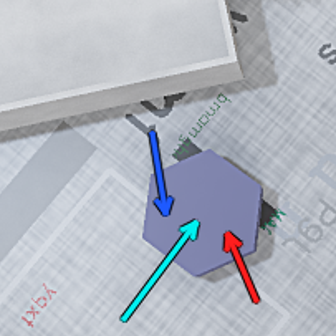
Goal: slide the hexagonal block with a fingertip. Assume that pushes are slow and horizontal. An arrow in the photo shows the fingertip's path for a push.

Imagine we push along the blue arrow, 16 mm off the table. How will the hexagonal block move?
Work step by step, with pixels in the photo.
The push goes from (152, 133) to (165, 213).
In the photo, it goes mostly down.
The center of mass is at (204, 213).
The push's line passes left of the center of mass.
Pushing down, left of the center of mass, turns it counterclockwise.
Answer: It slides, and turns counterclockwise by about 20° (seen from above).
